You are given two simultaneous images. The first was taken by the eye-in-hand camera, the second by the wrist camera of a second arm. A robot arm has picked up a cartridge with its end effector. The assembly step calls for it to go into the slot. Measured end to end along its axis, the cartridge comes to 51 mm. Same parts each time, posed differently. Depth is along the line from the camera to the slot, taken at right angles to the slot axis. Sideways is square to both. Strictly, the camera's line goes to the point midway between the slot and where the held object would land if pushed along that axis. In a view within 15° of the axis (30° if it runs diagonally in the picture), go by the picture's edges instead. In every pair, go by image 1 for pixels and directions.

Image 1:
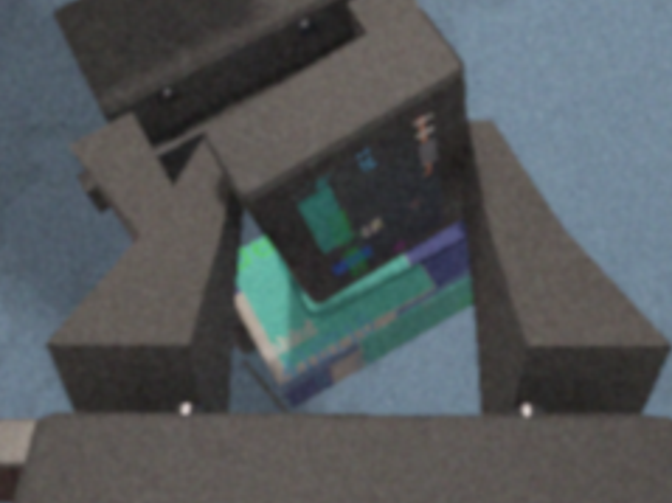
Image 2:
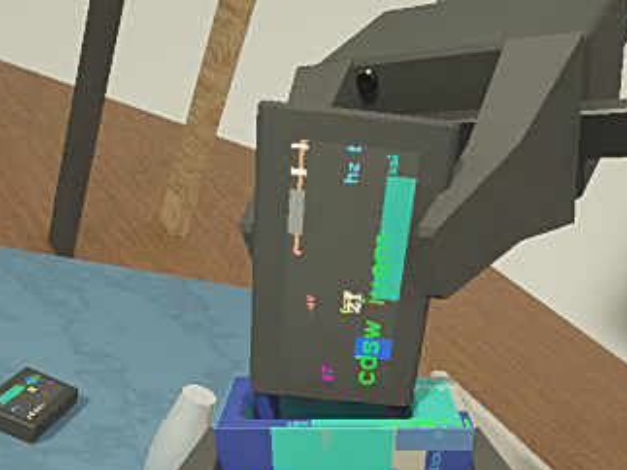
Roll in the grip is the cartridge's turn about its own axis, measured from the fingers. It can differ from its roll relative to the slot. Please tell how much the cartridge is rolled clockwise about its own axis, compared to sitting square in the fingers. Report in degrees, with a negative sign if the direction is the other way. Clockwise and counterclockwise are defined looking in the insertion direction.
-30
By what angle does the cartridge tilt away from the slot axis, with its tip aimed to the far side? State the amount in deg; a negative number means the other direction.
3

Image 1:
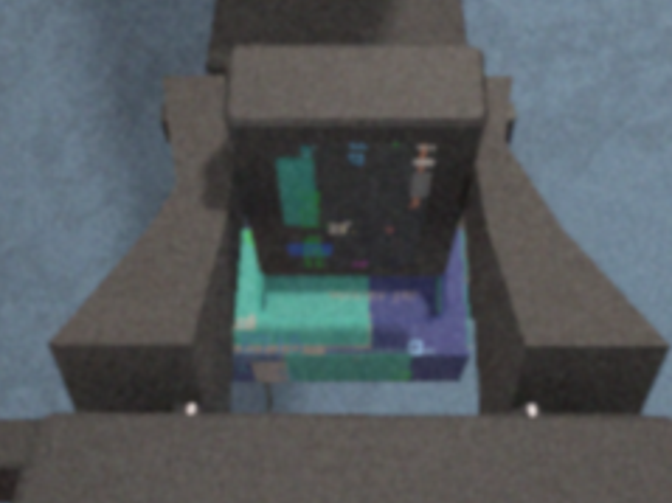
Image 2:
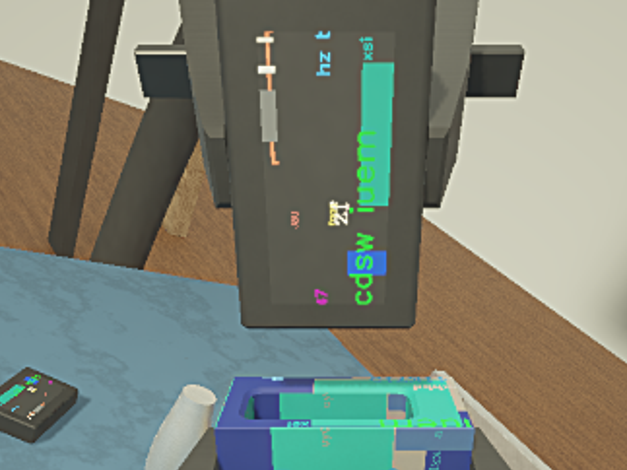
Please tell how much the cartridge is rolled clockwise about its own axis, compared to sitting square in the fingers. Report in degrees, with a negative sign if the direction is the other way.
0
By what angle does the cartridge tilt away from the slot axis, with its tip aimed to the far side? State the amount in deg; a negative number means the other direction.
0

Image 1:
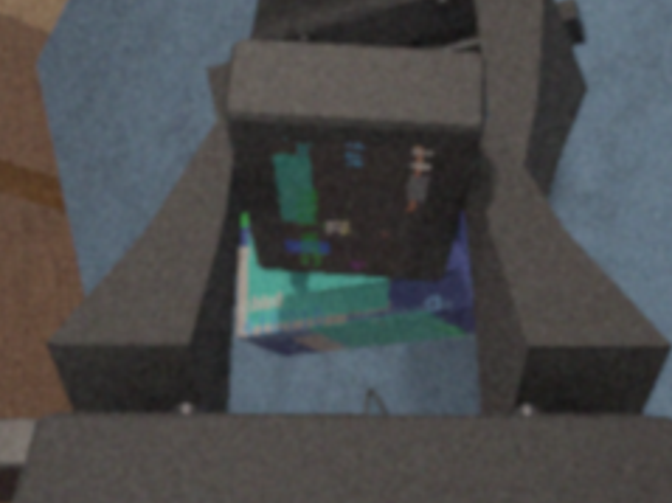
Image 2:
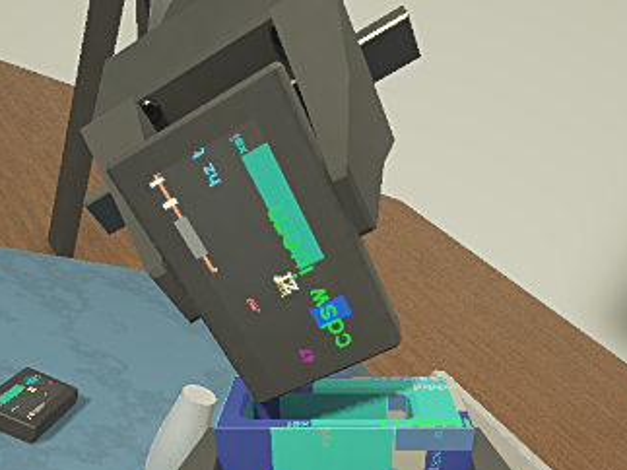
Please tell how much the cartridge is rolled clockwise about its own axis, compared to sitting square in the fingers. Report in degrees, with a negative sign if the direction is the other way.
4
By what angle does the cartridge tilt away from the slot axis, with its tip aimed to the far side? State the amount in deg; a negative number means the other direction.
18
